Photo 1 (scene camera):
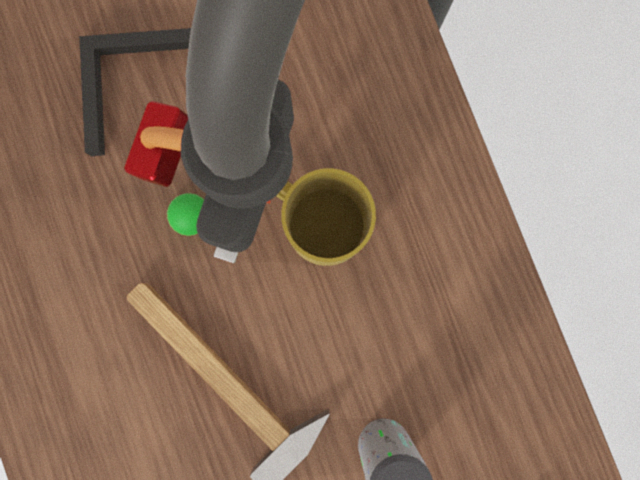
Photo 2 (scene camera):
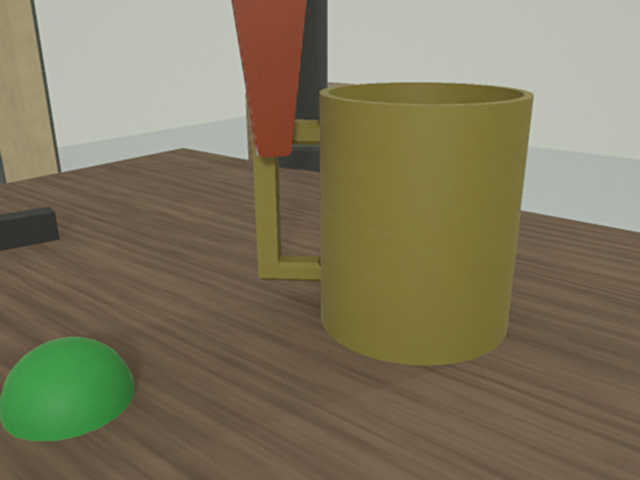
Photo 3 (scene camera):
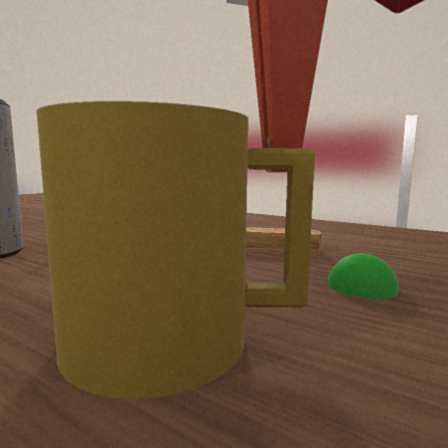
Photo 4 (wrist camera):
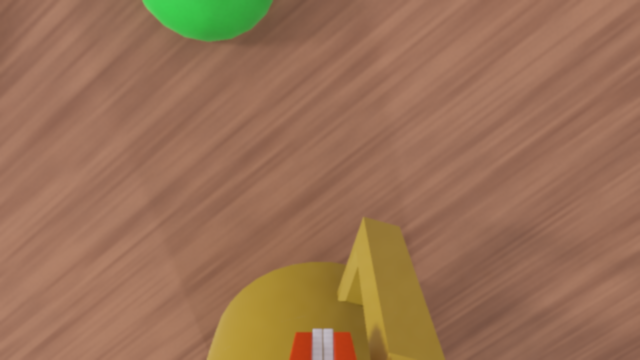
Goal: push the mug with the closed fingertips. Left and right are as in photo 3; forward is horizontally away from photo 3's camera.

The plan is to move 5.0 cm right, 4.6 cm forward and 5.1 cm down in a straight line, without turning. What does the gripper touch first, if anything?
Nothing
